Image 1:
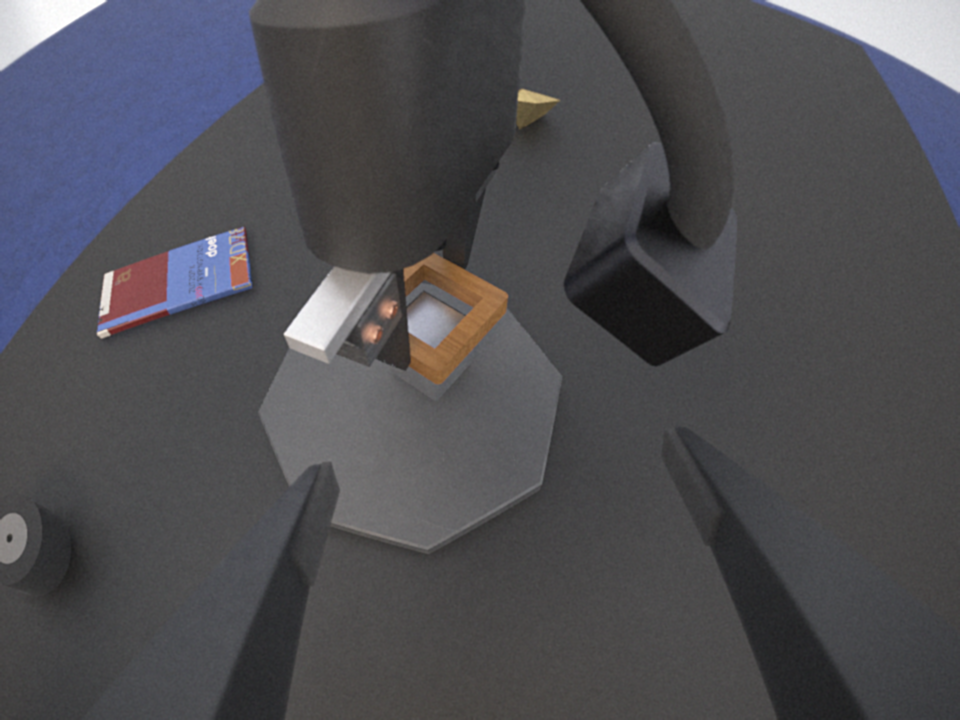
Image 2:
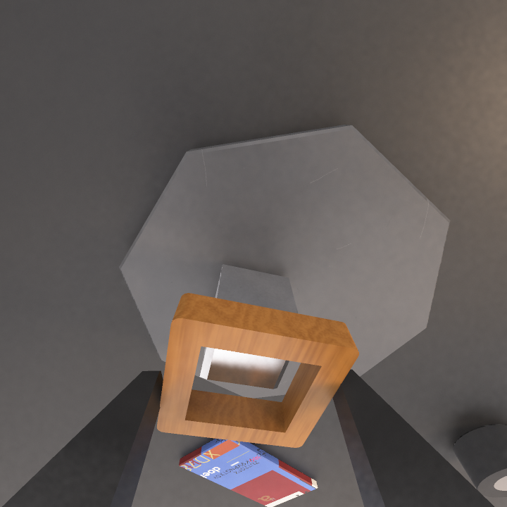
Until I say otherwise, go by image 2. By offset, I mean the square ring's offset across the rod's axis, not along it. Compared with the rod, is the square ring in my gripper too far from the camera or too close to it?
It's too close to the camera.
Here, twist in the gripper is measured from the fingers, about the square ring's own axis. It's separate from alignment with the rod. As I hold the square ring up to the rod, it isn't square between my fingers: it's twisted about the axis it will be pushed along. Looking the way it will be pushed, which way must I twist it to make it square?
Counterclockwise
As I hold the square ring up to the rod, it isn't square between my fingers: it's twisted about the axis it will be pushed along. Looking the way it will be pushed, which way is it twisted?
Clockwise
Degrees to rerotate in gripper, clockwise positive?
-14°
